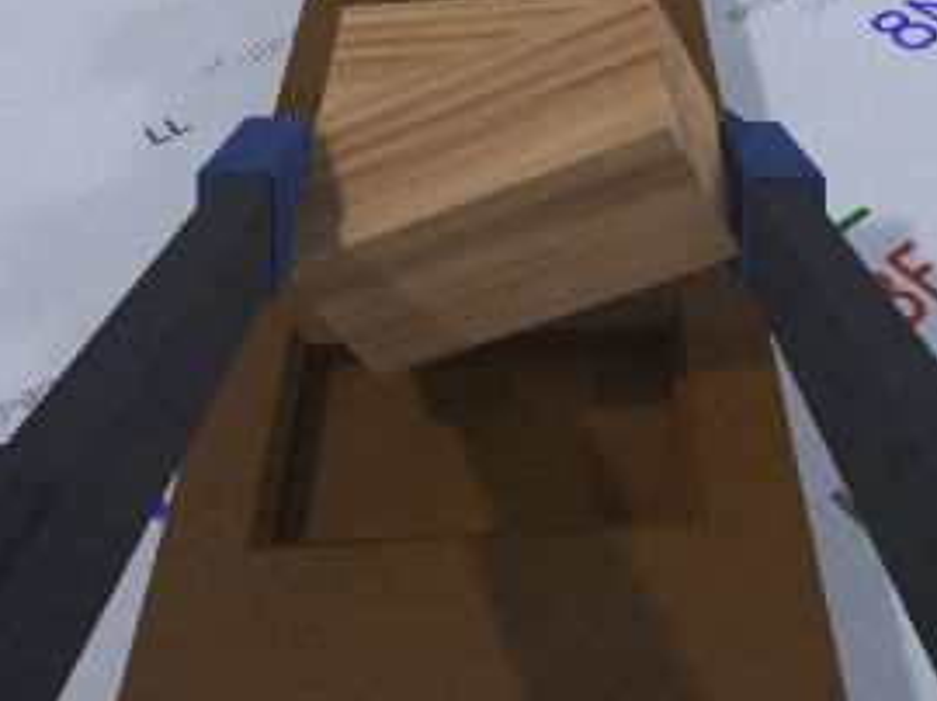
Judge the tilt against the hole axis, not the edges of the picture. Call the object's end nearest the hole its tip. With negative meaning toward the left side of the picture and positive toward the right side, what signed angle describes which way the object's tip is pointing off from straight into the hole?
+22°

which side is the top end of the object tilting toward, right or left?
left

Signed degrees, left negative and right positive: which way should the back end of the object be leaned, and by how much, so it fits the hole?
+22°

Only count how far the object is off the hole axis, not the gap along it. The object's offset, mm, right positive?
11.4 mm

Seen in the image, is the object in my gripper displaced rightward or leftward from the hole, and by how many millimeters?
Rightward, 11.4 mm

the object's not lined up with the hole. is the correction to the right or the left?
to the left

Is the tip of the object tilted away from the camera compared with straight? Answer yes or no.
no

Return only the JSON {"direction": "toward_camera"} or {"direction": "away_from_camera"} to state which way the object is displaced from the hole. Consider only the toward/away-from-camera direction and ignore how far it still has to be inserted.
{"direction": "away_from_camera"}
